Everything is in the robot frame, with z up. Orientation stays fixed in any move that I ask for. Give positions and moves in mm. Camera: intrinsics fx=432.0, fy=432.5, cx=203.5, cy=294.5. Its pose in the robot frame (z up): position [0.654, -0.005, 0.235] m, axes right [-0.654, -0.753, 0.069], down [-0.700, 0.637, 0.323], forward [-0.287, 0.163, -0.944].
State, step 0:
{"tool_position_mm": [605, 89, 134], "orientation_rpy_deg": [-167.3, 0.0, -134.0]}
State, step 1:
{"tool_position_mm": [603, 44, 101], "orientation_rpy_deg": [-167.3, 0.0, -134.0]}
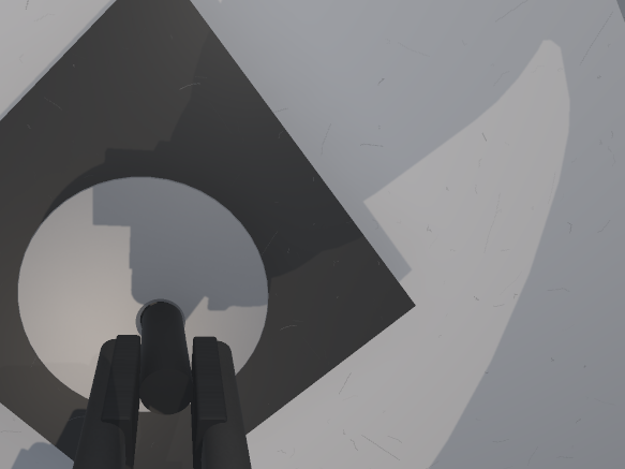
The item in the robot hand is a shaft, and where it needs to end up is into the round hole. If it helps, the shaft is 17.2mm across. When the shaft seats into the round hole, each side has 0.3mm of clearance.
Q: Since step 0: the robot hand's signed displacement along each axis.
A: [-2, -45, -33]

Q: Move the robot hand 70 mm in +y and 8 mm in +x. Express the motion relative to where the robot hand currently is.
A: [8, 70, 0]

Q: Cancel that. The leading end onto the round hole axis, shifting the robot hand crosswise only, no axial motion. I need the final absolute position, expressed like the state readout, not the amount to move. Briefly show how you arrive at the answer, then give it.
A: Now at [603, 44, 101]
Move by [0, 1, 0]
x: 603 + 0 = 603
y: 44 + 1 = 45
z: 101 + 0 = 101
Final answer: [603, 45, 101]
